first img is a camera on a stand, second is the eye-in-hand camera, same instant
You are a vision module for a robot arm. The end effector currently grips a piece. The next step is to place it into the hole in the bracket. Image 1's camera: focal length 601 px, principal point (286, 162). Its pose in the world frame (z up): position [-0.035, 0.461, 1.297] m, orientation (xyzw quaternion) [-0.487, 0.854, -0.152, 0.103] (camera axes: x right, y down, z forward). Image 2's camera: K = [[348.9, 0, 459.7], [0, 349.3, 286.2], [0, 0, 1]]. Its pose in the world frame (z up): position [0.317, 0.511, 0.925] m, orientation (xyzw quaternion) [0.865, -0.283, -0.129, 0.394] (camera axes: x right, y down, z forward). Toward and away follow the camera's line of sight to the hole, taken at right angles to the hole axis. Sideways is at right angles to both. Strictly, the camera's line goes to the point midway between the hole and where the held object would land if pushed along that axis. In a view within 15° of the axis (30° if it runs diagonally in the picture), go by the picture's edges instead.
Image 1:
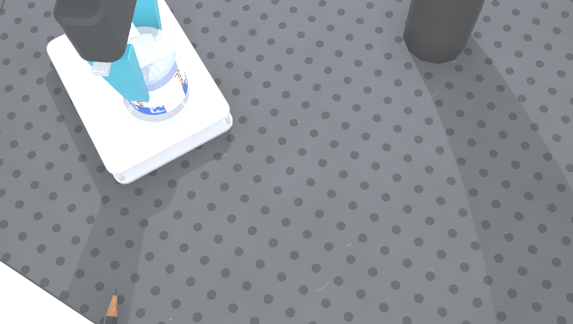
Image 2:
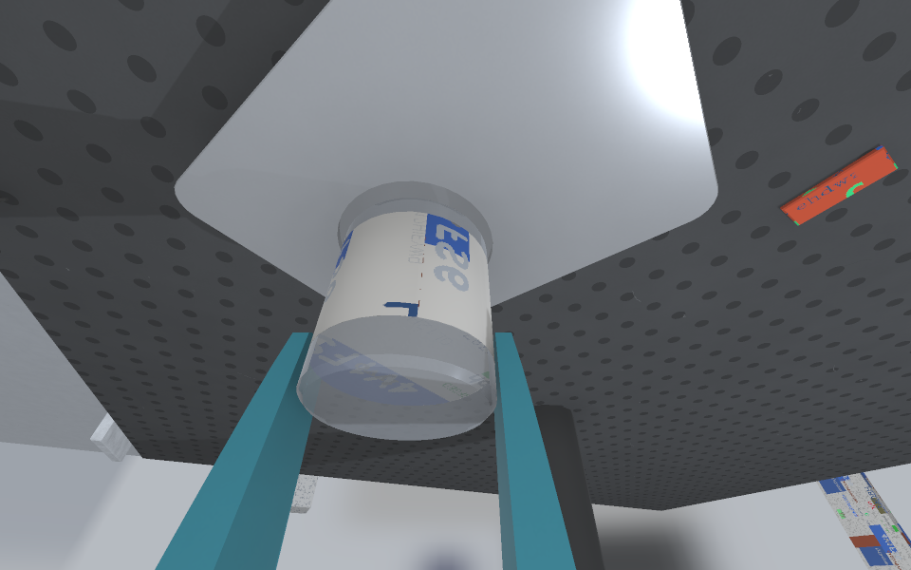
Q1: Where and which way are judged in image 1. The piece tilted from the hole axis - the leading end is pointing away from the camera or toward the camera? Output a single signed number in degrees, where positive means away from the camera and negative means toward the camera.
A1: 0
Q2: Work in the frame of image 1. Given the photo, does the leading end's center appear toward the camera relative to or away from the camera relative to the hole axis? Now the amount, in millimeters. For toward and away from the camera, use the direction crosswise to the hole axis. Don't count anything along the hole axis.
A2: 1 mm toward
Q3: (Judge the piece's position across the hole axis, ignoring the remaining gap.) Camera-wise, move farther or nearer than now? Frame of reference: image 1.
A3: Farther
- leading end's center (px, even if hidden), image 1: (159, 91)
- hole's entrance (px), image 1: (156, 91)
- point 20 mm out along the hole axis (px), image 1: (150, 80)
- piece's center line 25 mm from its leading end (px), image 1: (152, 77)
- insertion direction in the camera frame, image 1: [0.03, 0.36, 0.93]
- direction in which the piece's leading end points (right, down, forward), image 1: [0.03, 0.36, 0.93]
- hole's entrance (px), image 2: (416, 248)
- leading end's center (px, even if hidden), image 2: (417, 253)
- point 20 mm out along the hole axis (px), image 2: (411, 287)
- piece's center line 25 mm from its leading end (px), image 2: (411, 303)
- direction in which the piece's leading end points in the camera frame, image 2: [0.00, -0.75, 0.66]
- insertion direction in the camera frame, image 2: [0.00, -0.75, 0.66]
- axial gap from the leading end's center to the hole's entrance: 0 mm
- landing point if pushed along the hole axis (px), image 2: (417, 253)
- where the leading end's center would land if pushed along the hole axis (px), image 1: (159, 91)
